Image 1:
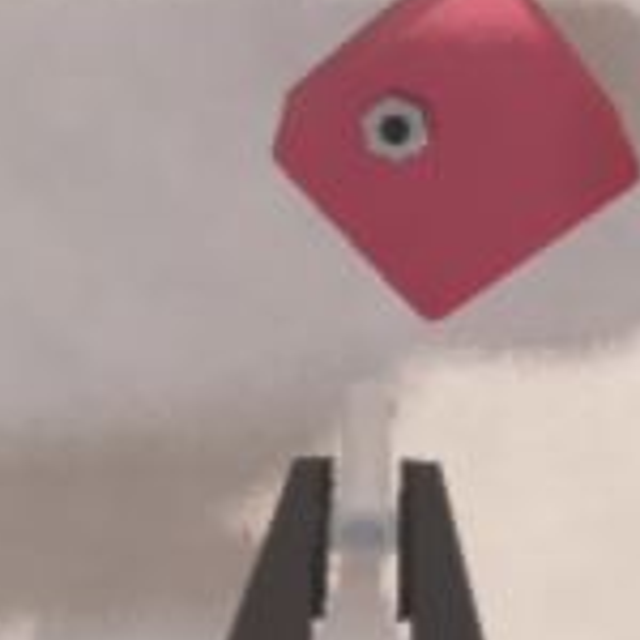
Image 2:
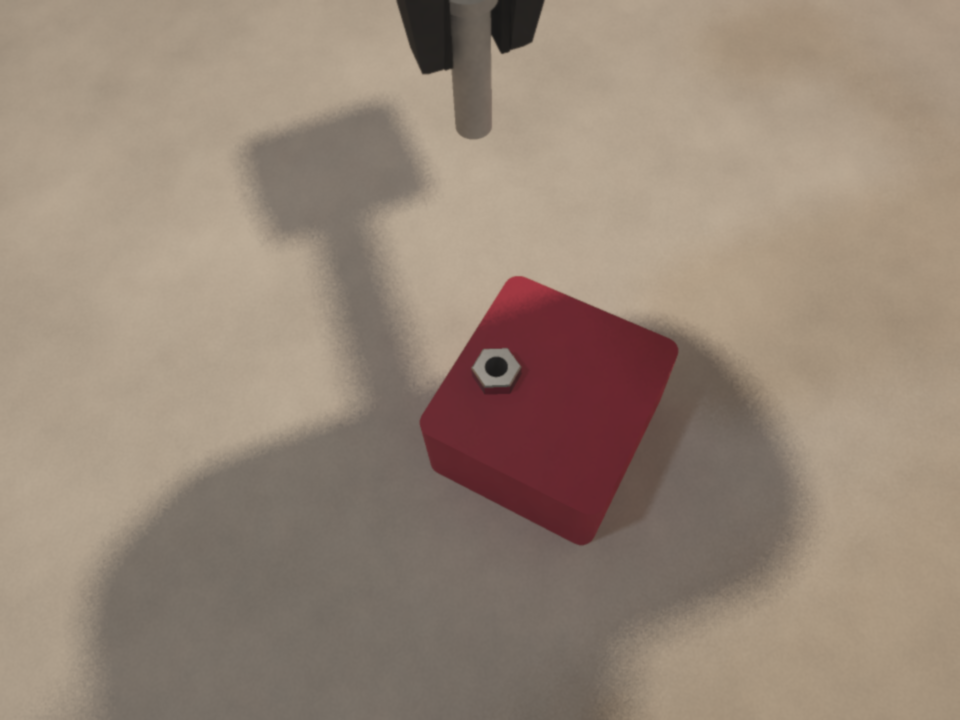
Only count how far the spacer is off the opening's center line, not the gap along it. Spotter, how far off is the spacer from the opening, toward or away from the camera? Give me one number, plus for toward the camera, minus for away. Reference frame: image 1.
-1.4 mm
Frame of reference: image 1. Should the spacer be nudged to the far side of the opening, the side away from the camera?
No
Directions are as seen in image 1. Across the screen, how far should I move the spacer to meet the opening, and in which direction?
2.3 mm to the right
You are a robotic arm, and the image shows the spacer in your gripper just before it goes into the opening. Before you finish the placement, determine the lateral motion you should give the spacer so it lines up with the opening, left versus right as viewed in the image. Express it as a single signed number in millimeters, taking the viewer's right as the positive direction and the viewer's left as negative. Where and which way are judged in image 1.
+2.3 mm
